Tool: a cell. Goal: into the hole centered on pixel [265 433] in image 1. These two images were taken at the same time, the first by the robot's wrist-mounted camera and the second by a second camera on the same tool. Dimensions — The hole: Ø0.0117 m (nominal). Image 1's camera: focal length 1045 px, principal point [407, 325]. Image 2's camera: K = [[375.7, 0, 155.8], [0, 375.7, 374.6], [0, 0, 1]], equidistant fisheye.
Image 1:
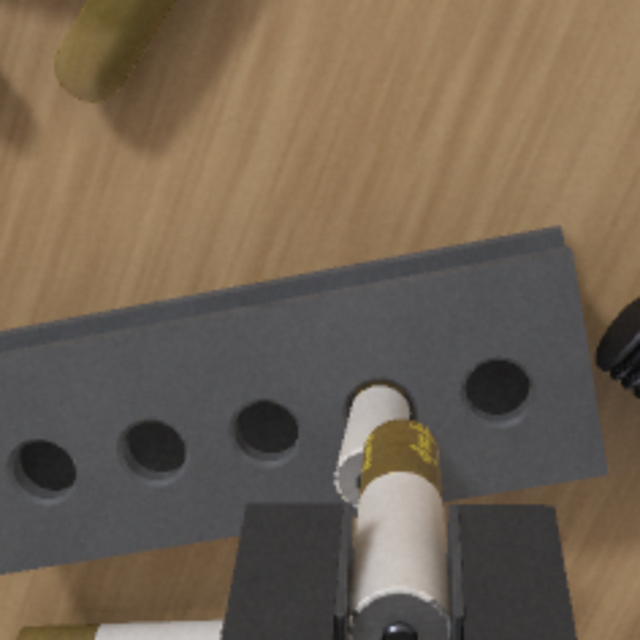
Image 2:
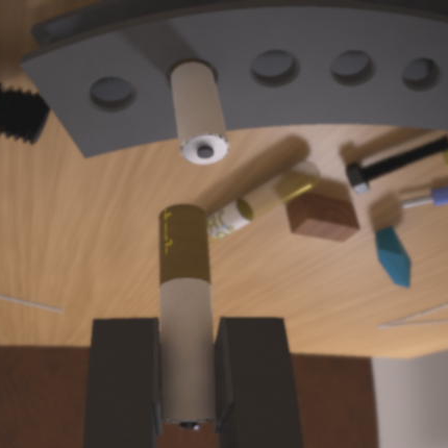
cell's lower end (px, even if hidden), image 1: [401, 452]
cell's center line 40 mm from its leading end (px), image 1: [399, 613]
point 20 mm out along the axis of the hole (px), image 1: [244, 483]
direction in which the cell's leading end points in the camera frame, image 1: [0.00, -0.30, 0.95]
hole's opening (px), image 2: [275, 68]
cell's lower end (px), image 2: [182, 215]
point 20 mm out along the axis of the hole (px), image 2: [295, 119]
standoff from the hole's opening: 38 mm
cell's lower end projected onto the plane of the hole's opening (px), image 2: [170, 104]
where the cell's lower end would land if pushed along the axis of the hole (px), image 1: [411, 362]

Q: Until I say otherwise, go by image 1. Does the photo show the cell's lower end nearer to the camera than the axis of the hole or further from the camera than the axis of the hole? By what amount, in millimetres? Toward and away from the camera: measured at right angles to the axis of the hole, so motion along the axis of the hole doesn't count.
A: nearer, 20 mm

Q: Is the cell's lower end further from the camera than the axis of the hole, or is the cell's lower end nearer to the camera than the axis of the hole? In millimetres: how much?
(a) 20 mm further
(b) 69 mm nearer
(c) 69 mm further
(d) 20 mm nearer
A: d

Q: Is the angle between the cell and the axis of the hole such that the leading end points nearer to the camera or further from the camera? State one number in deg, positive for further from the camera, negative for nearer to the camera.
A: 1

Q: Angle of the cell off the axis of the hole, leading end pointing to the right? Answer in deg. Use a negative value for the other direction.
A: -2

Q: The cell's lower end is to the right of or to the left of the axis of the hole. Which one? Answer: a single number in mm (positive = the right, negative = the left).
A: 21

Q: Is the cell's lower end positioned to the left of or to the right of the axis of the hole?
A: right
